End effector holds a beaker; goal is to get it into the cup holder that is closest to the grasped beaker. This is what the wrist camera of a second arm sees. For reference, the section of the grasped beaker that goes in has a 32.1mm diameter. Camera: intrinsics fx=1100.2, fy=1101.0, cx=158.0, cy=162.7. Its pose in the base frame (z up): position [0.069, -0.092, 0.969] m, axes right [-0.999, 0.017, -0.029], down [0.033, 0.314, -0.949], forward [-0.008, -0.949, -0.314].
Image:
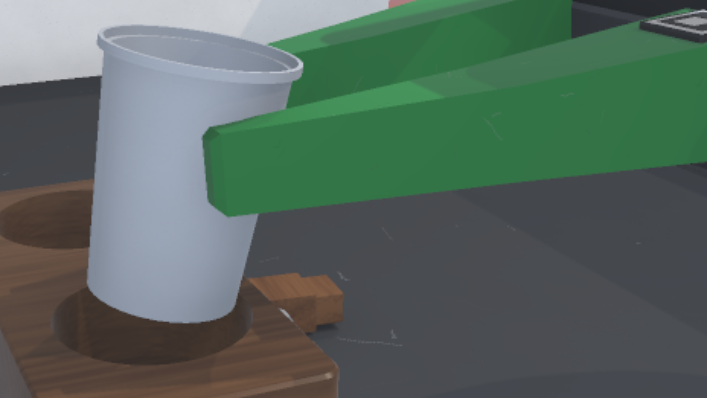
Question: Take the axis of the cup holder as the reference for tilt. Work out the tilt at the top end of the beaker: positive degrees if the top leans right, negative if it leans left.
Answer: +10°
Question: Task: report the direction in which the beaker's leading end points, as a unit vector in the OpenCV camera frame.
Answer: [-0.15, 0.95, 0.28]
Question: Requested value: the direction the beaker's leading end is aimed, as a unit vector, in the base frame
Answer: [0.18, 0.03, -0.98]
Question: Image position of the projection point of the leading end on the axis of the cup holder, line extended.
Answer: [151, 291]
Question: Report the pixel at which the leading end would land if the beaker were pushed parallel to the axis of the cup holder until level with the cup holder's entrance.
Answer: [162, 314]
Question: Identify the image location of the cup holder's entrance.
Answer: [151, 315]
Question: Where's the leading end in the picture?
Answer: [161, 289]
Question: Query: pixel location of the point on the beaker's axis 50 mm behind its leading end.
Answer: [198, 62]
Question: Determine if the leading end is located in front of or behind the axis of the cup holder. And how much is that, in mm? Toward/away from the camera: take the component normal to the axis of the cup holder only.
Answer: behind, 1 mm
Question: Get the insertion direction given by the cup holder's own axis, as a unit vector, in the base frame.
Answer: [0.00, 0.00, -1.00]
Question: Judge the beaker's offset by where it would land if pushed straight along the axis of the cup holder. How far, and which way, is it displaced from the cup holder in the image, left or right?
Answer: 2 mm right
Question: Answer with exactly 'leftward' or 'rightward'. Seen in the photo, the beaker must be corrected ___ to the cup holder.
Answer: leftward
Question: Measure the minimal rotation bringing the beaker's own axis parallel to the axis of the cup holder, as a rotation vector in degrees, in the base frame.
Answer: [-2, 10, 0]
